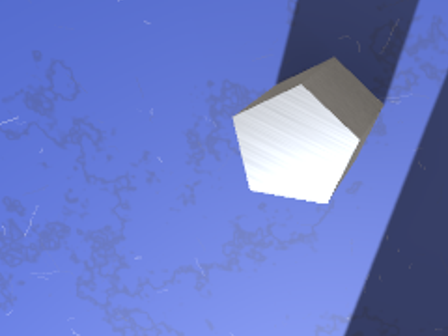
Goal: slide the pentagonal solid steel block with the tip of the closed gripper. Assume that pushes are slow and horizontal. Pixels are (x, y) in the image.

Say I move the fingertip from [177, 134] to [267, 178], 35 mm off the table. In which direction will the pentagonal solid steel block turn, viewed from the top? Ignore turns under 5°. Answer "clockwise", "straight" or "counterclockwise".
counterclockwise
